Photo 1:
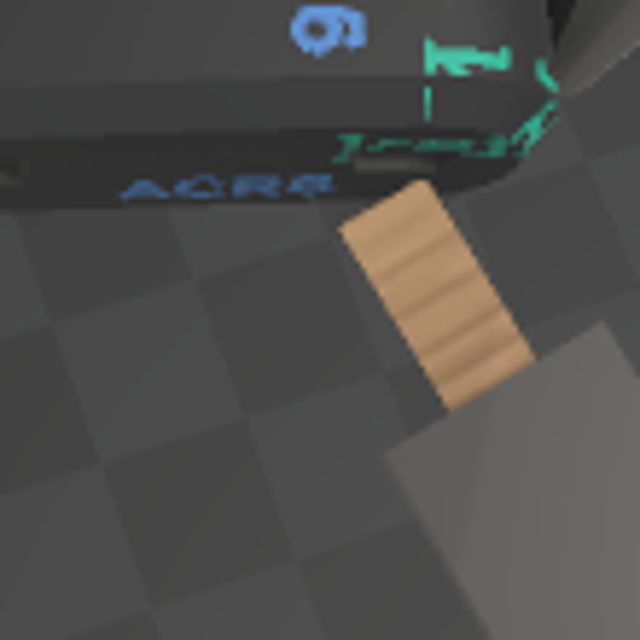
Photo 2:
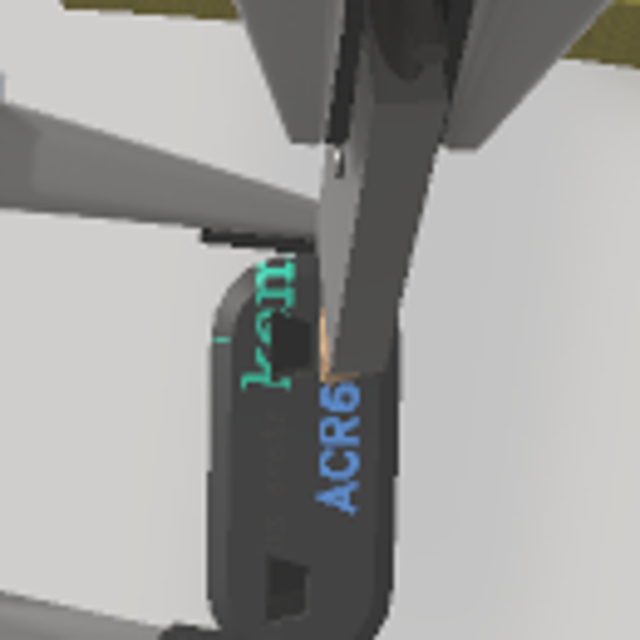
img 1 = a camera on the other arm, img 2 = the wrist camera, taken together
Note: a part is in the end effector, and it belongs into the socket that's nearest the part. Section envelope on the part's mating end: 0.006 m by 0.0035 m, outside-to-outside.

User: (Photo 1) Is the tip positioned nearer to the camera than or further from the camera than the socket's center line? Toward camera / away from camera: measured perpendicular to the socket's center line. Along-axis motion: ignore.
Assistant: further
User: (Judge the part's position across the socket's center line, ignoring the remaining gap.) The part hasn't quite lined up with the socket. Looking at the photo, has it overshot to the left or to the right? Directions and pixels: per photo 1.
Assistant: It has overshot to the left.
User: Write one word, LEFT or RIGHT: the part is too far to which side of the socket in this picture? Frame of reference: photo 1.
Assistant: LEFT
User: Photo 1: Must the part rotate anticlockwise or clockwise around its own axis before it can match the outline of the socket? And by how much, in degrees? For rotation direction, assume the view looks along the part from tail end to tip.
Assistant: clockwise, 5 degrees
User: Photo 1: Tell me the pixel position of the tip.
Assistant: [379, 208]
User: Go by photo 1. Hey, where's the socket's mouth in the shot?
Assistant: [402, 159]
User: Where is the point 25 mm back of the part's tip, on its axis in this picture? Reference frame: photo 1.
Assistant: [596, 572]
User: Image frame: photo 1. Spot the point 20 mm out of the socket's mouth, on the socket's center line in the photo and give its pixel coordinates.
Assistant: [424, 509]
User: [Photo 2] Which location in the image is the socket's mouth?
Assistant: [294, 347]
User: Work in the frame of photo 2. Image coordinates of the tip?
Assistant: [339, 358]
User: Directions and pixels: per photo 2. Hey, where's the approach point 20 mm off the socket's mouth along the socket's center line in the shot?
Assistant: [295, 357]
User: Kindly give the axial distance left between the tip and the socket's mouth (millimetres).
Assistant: 1.6 mm
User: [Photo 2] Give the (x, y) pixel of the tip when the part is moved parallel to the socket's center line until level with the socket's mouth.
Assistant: [338, 357]
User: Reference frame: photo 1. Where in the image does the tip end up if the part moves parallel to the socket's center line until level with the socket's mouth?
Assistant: [377, 181]
